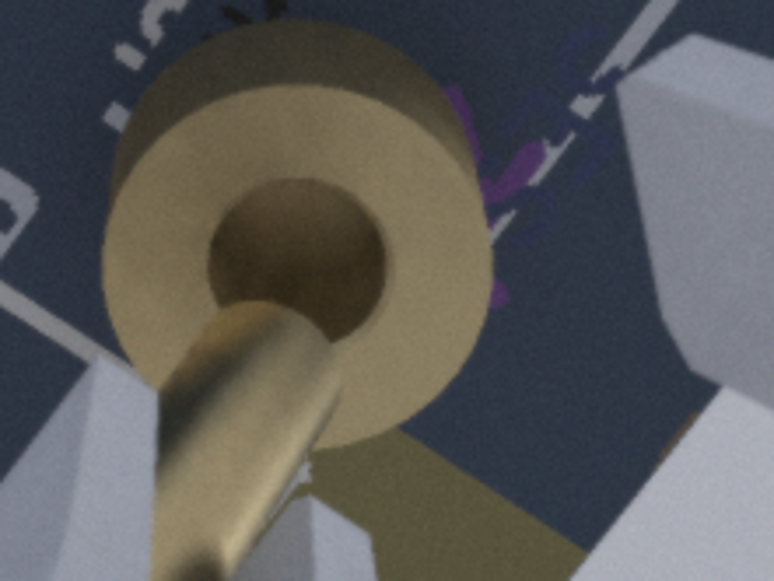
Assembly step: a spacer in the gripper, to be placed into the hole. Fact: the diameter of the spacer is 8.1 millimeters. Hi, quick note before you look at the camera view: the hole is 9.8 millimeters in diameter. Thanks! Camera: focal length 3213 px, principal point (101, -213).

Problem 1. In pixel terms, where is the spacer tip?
(269, 369)

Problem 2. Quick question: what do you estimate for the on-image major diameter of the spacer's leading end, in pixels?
156 px

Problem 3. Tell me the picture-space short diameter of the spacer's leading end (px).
124 px

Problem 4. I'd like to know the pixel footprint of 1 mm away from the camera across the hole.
17.2

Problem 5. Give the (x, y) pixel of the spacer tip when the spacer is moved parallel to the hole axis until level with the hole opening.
(268, 313)

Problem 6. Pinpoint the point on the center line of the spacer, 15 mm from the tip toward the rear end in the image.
(166, 523)

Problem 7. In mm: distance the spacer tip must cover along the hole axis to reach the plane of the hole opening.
7.6 mm

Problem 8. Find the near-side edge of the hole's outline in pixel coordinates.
(294, 185)

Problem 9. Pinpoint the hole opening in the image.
(297, 270)

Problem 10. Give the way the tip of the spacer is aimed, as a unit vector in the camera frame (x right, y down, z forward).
[0.38, -0.34, 0.86]

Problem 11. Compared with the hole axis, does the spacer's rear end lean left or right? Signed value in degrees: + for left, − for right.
20

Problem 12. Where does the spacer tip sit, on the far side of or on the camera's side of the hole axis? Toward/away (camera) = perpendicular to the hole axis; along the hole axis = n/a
Far side

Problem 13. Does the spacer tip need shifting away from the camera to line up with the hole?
No

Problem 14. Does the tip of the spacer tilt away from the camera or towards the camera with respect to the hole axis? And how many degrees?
Towards, 7°

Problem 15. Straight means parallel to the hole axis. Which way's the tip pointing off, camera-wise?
Toward the camera.
